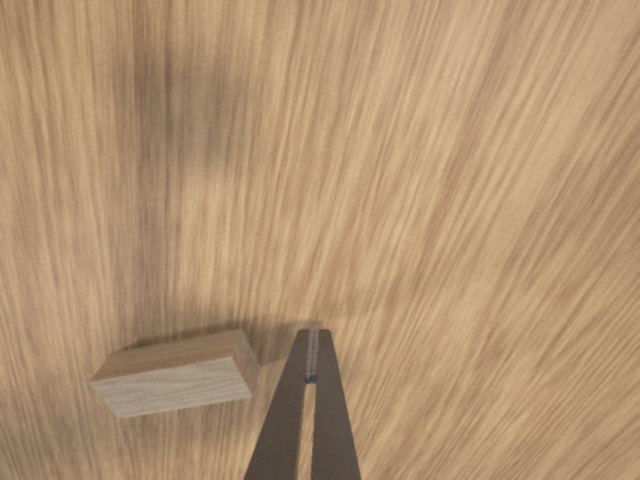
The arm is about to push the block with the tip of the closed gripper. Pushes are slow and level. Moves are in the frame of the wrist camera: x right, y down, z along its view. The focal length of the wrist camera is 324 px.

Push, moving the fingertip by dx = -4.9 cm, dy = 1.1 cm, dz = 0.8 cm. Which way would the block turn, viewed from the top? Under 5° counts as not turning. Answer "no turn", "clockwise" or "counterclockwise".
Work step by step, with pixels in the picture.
The push goes from [314, 332] to [210, 351].
In the picture, it goes mostly left.
The center of mass is at [178, 374].
The push's line passes above the center of mass.
Pushing left, above the center of mass, turns it counterclockwise.
Answer: counterclockwise
